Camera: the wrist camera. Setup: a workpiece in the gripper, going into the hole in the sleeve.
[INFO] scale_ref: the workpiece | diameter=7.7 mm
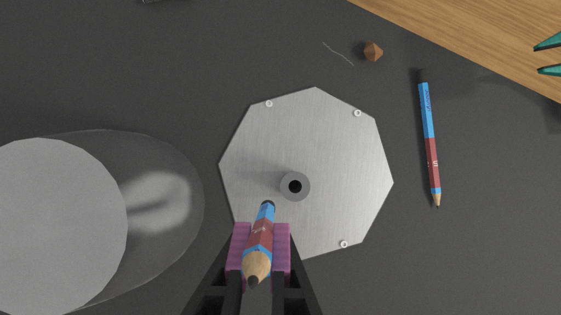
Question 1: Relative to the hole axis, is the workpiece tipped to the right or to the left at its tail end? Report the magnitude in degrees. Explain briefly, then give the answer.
Leading end at (267, 206)
50 mm back along its center line: (264, 225)
If it were straight, that would be at (262, 222)
The difference has a component of 1.4 px to the right
At about 2.73 px/mm, that's 1.4 / 2.73 = 0.5 mm
Its tail end leans asin(0.5 / 50) = 1° that way, so its leading end points to the left
Answer: right, 1 deg
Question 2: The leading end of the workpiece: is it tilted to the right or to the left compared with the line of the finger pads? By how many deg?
left, 1 deg
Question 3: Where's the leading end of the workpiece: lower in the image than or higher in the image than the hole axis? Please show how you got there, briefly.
Leading end at (267, 206), hole at (295, 186)
Gap along the axis ≈ 39.9 mm
Pushed straight in, it lands at (270, 199)
Its miss has a component of 13.2 px toward the bottom of the picture
Scale that way ≈ 1.56 px/mm
Offset = 13.2 / 1.56 = 8.5 mm
Answer: lower
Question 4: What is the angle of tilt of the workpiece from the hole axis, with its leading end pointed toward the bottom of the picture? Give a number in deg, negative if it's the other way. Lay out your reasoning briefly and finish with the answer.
Leading end at (267, 206)
50 mm back along its center line: (264, 225)
If it were straight, that would be at (262, 222)
The difference has a component of 3.0 px toward the bottom of the picture
At about 2.74 px/mm, that's 3.0 / 2.74 = 1.1 mm
Its tail end leans asin(1.1 / 50) = 1° that way, so its leading end points toward the top of the picture
Answer: -1
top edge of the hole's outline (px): (295, 179)
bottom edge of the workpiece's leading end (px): (267, 212)
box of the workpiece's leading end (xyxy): [262, 201, 273, 212]
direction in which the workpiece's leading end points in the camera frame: [-0.01, 0.00, 1.00]
